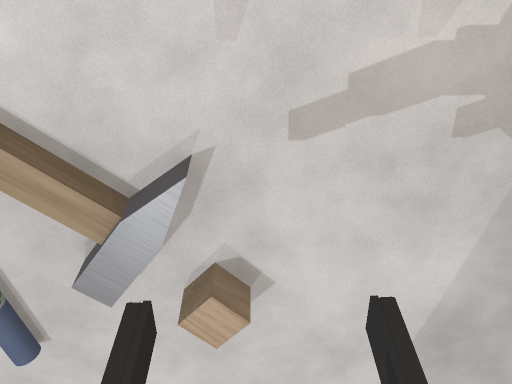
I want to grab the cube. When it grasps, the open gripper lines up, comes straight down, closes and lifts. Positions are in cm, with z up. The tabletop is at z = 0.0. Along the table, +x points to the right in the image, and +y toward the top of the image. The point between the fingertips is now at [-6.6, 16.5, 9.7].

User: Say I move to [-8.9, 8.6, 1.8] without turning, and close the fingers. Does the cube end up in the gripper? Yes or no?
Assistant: Yes

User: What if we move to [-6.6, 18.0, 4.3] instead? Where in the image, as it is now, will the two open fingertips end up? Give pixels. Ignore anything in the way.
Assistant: [175, 181] and [341, 178]

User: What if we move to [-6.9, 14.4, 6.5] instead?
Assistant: [167, 293] and [334, 290]
